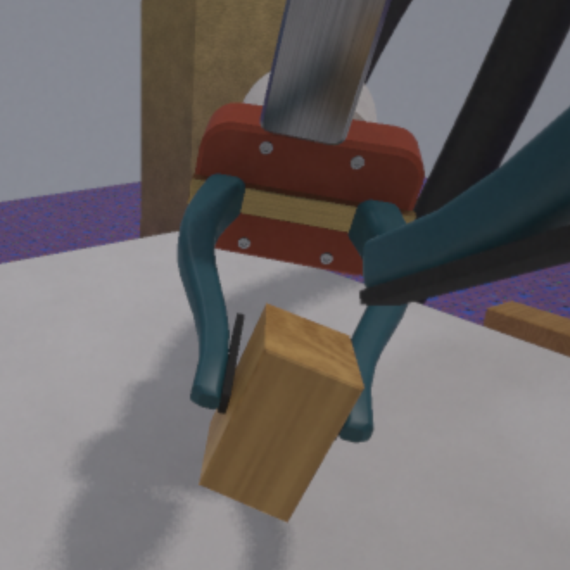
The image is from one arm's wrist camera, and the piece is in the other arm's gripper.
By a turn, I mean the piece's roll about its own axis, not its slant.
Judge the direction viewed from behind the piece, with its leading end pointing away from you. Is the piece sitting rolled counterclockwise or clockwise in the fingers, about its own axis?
counterclockwise
